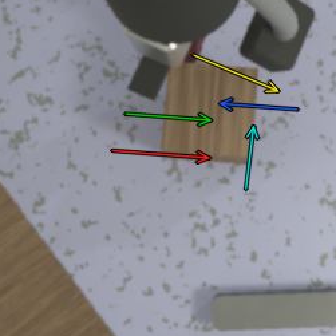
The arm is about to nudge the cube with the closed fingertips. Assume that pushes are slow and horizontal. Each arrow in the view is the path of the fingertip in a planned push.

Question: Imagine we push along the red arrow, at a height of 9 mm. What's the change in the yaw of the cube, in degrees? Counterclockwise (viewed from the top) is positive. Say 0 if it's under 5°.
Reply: 42
